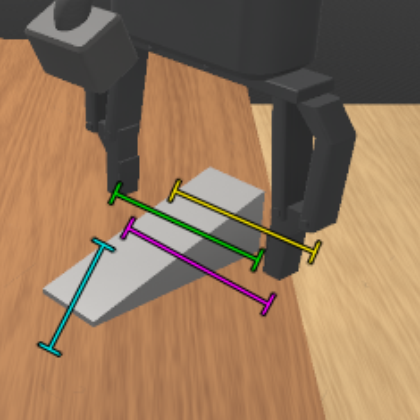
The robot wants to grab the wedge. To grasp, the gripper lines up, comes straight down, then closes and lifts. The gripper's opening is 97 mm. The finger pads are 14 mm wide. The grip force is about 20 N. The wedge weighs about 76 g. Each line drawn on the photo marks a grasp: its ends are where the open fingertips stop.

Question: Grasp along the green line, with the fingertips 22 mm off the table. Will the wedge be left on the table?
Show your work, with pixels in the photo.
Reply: Open fingertips: (115, 193) and (257, 260)
Way in: clear.
The fingers overlap it by 4 mm from their tips.
Width at the pads: 38 mm
Once gripped, the pads press on it about 5° from head-on.
Weight: about 76 g
Center of mass: (178, 241), 2 mm horizontally from the middle of where it's gripped
The pads can hold that.
Answer: No
